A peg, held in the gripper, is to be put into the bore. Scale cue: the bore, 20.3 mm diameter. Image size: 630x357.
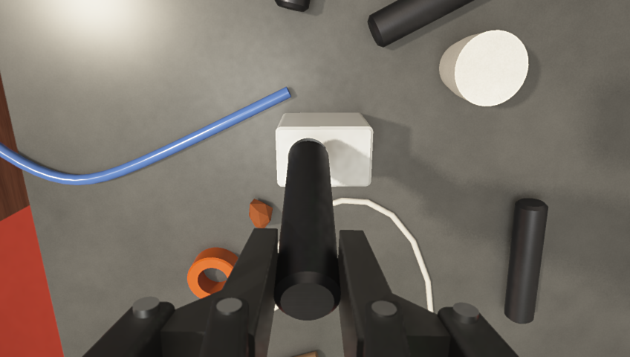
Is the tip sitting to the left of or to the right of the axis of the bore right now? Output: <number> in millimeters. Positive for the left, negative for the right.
-0.4
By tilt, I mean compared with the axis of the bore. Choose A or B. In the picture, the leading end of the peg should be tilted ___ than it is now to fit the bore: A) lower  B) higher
A
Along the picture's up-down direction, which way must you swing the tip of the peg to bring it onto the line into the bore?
Downward
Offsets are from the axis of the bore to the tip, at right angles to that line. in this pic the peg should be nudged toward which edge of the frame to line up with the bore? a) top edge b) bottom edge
b
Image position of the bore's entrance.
(308, 158)
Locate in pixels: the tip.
(308, 157)
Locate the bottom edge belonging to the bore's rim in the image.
(308, 177)
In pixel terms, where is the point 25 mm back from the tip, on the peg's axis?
(308, 185)
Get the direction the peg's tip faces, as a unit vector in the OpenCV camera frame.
[-0.01, -0.50, 0.86]
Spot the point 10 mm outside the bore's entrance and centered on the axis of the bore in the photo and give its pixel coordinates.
(308, 163)
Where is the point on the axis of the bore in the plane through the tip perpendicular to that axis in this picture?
(307, 166)
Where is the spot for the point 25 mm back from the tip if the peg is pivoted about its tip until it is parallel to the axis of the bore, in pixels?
(307, 173)
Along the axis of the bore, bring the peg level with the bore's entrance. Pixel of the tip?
(308, 149)
